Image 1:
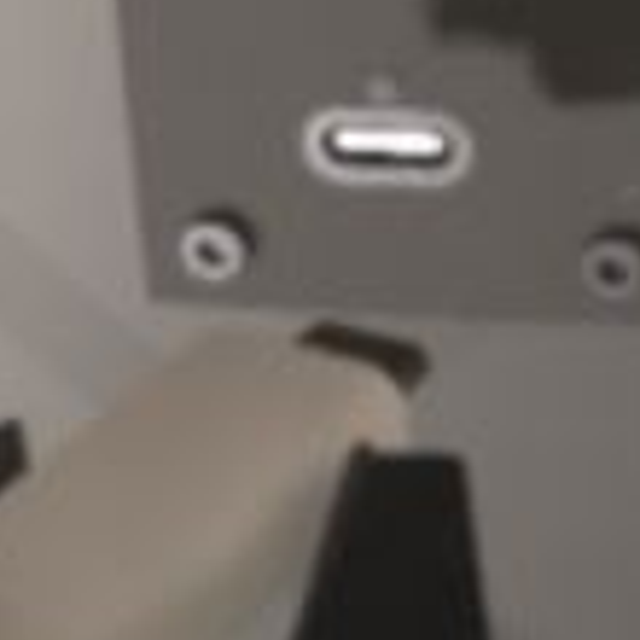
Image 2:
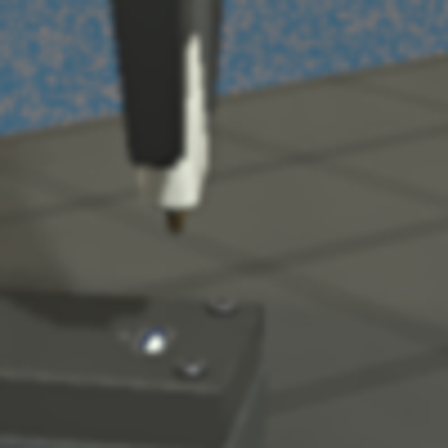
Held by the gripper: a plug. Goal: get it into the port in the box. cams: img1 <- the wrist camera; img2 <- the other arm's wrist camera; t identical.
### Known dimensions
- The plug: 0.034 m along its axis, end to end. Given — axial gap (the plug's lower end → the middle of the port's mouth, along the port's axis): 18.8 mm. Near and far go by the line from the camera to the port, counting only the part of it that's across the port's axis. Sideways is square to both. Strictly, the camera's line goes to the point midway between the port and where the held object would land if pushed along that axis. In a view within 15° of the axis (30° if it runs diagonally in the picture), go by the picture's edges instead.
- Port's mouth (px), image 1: [387, 147]
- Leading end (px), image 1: [372, 346]
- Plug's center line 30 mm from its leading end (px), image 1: [62, 618]
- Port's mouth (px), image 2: [153, 340]
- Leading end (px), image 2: [178, 218]
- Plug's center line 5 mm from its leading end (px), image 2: [176, 191]
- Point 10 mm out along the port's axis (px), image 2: [152, 277]
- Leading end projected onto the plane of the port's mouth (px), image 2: [180, 337]
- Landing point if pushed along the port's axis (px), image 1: [421, 197]

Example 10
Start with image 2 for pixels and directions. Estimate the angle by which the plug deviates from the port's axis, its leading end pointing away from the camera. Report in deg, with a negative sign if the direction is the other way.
21

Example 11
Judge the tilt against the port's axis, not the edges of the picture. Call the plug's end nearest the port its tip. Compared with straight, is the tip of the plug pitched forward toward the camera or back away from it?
The tip is pitched back away from the camera.
